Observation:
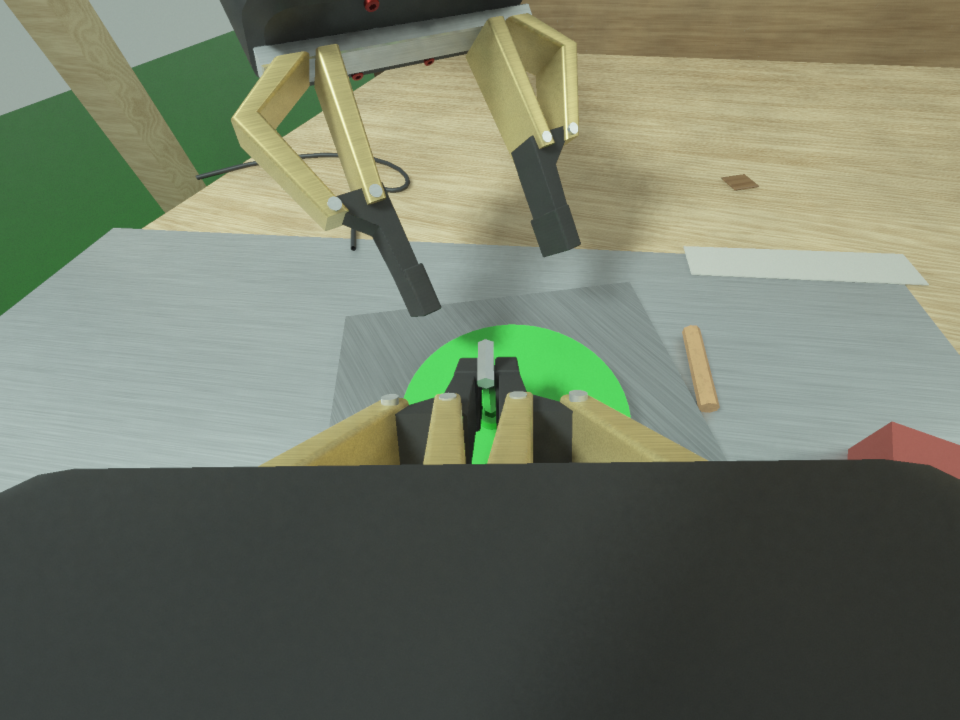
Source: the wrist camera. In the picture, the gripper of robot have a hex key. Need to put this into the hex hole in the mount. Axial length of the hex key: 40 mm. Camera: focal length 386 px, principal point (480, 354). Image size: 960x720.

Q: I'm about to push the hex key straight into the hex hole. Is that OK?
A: Not yet. Twist the hex key 7° counterclockwise, as seen from its back end. Then push it straight in.
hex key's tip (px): (491, 407)
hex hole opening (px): (491, 411)
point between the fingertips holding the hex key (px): (488, 384)
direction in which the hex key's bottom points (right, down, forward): [0.07, 0.62, 0.78]
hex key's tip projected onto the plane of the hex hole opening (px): (491, 410)
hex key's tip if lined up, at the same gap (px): (491, 407)
